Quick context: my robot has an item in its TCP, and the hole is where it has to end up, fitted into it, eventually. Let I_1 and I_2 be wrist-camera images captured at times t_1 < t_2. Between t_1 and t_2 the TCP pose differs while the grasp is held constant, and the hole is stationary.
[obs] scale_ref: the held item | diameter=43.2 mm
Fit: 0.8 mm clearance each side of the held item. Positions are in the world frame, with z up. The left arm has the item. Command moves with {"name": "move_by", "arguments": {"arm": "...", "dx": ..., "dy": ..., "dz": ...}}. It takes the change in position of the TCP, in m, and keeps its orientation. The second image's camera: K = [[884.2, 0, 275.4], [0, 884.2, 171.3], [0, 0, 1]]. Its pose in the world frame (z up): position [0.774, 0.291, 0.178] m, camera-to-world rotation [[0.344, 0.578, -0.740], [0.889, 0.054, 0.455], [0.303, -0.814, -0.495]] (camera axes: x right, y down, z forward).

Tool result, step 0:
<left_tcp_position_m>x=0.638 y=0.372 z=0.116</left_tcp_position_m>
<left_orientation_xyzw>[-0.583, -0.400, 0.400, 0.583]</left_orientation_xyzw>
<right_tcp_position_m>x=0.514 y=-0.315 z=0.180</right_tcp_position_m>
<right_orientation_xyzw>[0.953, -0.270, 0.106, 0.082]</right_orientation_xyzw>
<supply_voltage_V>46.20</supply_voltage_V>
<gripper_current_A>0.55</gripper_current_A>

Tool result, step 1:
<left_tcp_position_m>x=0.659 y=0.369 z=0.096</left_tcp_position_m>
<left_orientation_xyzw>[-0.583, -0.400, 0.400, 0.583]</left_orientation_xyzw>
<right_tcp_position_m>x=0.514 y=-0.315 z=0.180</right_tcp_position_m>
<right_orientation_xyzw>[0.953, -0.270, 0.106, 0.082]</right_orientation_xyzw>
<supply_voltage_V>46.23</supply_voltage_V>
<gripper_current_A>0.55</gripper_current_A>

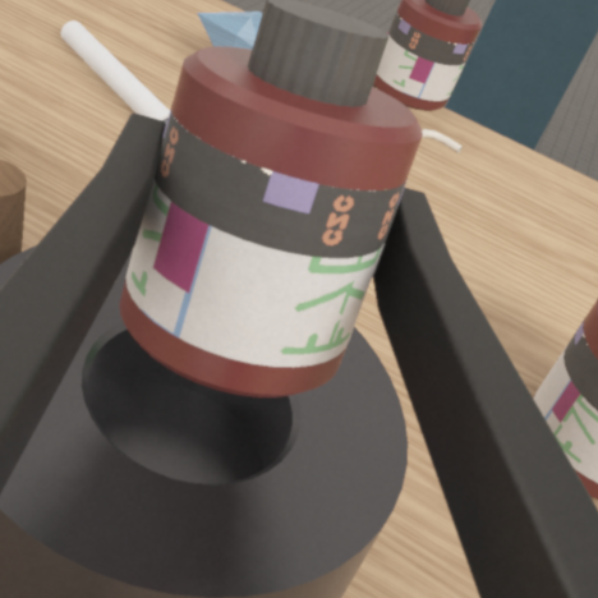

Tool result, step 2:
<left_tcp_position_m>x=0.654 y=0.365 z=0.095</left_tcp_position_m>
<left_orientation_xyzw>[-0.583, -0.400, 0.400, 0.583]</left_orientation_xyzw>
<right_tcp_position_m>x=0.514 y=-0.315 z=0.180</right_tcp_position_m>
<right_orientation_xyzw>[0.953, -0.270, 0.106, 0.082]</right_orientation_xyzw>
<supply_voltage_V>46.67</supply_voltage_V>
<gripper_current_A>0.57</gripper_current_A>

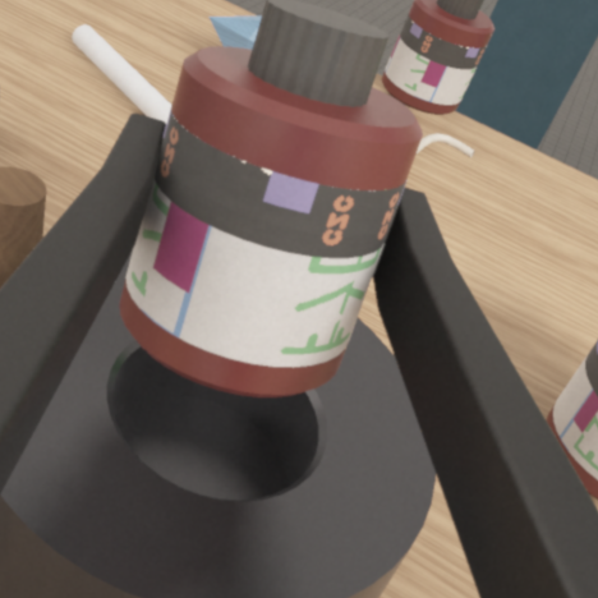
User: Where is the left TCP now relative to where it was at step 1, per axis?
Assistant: x=-0.005 y=-0.004 z=-0.001

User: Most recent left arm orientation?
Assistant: [-0.583, -0.400, 0.400, 0.583]
